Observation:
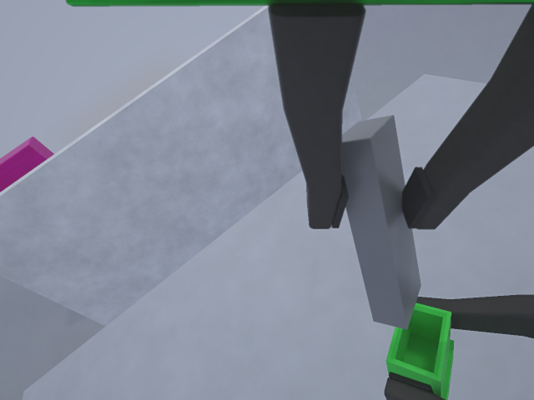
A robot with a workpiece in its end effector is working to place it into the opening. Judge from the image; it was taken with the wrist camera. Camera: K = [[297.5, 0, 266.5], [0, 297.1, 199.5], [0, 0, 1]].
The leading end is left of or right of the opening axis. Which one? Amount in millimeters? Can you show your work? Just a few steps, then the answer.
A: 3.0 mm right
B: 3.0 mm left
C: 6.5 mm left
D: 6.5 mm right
Leading end at (398, 303), opening at (419, 335)
Gap along the axis ≈ 25.3 mm
Pushed straight in, it lands at (402, 340)
Its miss has a component of 17.6 px left
Scale that way ≈ 2.69 px/mm
Offset = 17.6 / 2.69 = 6.5 mm
Answer: C
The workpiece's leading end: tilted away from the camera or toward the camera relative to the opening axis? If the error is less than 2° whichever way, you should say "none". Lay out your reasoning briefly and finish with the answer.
Leading end at (398, 303)
50 mm back along its center line: (373, 180)
If it were straight, that would be at (385, 195)
The difference has a component of 19.2 px away from the camera
At about 1.95 px/mm, that's 19.2 / 1.95 = 9.8 mm
Its tail end leans asin(9.8 / 50) = 11° that way, so its leading end points toward the camera
Answer: Toward
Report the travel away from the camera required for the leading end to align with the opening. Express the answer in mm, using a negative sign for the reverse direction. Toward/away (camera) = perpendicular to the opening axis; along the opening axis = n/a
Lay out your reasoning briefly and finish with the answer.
Leading end at (398, 303), opening at (419, 335)
Gap along the axis ≈ 25.3 mm
Pushed straight in, it lands at (402, 340)
Its miss has a component of 6.2 px toward the camera
Scale that way ≈ 2.31 px/mm
Offset = 6.2 / 2.31 = 2.7 mm
Answer: +2.7
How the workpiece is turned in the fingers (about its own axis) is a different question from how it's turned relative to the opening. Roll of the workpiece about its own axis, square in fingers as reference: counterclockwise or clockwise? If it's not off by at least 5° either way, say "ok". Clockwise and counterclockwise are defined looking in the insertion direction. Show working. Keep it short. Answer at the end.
Across its leading end, its midline runs from (382, 300) to (414, 306)
Square in the fingers, that would run from (383, 306) to (413, 299)
So it's rolled about 35° clockwise
Answer: Clockwise
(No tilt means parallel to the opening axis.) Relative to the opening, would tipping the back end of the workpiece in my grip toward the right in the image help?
Yes
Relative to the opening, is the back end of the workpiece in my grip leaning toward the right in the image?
No
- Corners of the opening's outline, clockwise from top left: (407, 305), (443, 315), (433, 371), (394, 357)
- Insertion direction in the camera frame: [0.31, 0.79, 0.53]
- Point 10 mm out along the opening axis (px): (418, 321)
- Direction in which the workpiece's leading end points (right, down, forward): [0.31, 0.89, 0.35]
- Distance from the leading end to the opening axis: 7.1 mm
